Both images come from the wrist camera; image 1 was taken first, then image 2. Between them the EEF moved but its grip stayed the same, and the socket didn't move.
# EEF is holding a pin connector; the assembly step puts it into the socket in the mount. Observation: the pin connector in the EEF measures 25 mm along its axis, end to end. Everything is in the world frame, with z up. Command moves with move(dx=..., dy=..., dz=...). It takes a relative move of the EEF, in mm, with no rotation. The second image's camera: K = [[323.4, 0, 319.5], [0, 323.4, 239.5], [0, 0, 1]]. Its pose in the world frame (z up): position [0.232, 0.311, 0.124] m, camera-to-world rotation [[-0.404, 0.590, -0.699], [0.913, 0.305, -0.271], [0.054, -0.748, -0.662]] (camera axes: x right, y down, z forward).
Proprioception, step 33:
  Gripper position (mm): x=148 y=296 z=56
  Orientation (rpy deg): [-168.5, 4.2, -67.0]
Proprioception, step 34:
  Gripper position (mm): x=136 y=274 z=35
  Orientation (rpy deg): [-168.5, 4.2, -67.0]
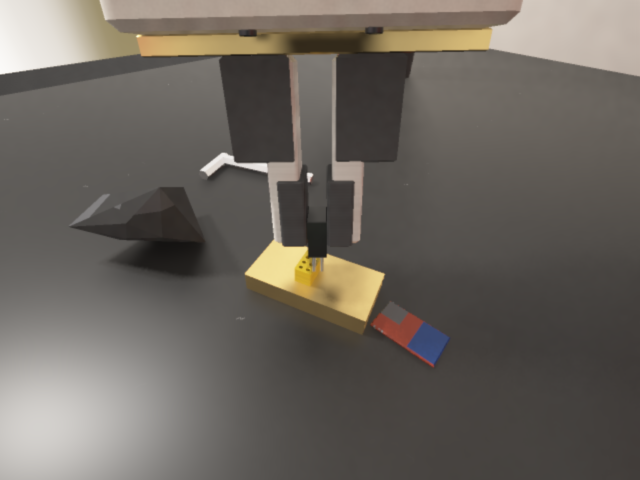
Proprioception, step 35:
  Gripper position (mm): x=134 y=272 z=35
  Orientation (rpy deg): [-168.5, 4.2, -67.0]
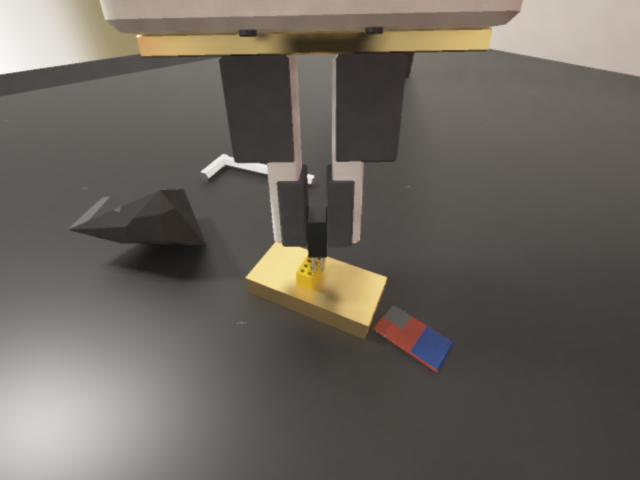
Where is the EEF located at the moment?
x=134 y=272 z=35

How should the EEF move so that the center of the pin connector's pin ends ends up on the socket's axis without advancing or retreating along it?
move(dx=0, dy=-3, dz=0)

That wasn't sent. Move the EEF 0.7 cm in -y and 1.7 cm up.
move(dx=0, dy=-7, dz=17)

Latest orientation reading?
[-168.5, 4.2, -67.0]
